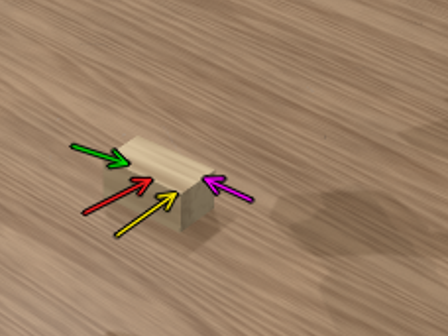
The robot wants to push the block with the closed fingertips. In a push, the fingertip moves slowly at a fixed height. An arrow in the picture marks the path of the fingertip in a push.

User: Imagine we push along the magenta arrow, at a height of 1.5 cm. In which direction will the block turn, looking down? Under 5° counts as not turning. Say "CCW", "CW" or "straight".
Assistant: CCW
